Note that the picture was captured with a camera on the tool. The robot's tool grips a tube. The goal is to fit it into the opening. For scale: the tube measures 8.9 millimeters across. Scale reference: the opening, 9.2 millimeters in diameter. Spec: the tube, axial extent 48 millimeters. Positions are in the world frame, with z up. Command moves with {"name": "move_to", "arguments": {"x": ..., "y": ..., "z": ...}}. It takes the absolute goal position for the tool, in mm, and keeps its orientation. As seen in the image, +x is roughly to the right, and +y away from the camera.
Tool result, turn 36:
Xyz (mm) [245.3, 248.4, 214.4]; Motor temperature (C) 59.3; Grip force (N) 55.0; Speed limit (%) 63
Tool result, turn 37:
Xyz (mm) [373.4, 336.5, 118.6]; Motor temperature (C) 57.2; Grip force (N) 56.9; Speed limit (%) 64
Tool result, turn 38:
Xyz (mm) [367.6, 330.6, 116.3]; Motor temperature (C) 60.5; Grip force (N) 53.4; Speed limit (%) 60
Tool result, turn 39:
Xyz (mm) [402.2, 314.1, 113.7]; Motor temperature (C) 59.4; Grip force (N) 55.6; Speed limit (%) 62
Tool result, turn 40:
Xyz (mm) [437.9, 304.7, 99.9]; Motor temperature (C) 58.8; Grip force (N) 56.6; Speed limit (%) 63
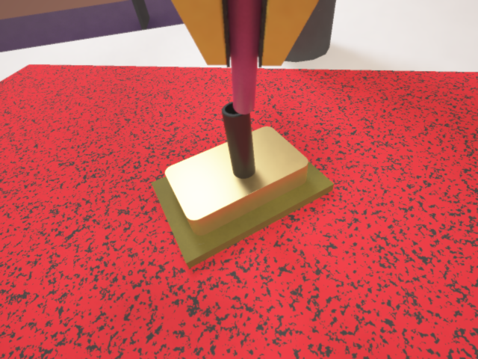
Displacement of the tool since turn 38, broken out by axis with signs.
[70.3, -25.9, -16.4]
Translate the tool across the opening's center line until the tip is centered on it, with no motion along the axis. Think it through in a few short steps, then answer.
Now at [437.9, 304.7, 99.9]
Move by [-4.2, 4.2, 0.0]
x: 437.9 - 4.2 = 433.7
y: 304.7 + 4.2 = 308.9
z: 99.9 + 0.0 = 99.9
=> {"name": "move_to", "arguments": {"x": 433.7, "y": 308.9, "z": 99.9}}
